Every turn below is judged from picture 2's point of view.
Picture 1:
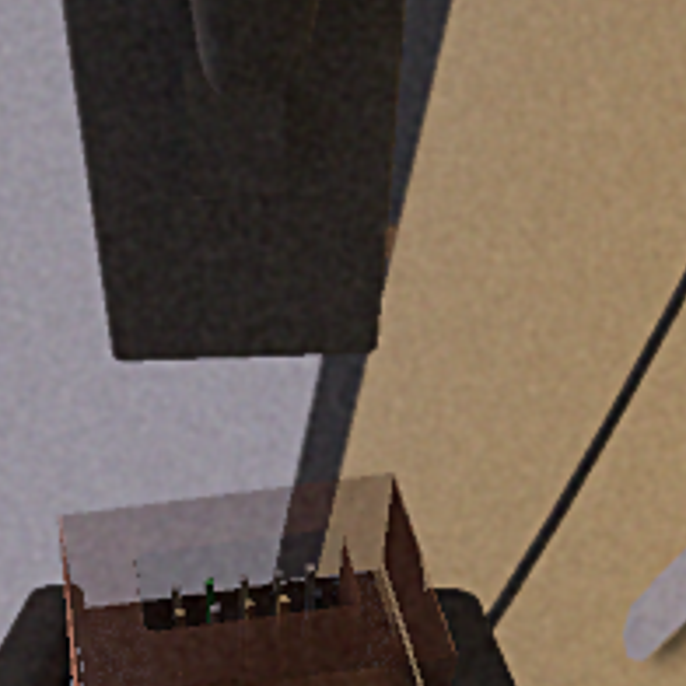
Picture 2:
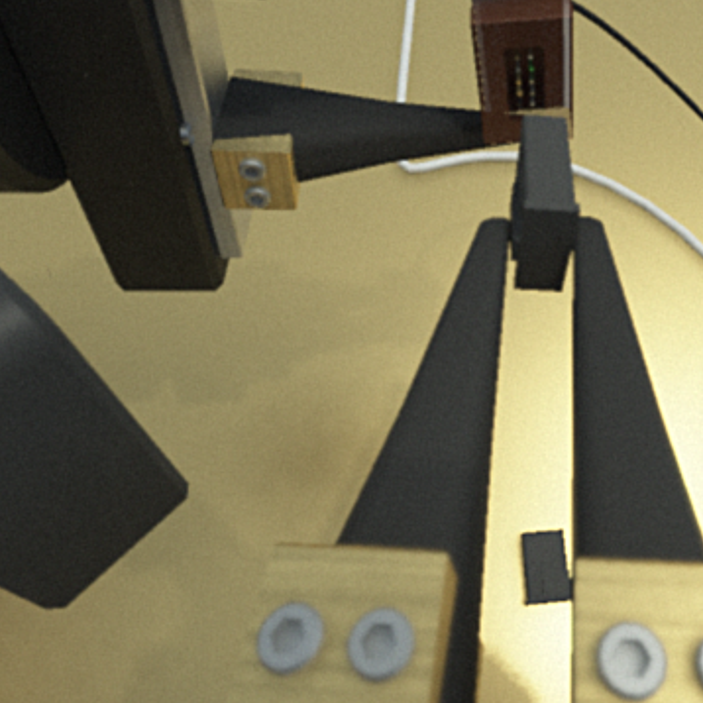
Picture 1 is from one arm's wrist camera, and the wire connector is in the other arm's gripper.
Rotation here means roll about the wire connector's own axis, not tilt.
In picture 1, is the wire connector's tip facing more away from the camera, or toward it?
Away

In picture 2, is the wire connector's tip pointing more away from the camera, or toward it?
Away

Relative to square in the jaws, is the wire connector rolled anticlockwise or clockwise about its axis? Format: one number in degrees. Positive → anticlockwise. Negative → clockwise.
-9.2

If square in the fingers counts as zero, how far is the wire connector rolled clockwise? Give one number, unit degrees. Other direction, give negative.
+9.2
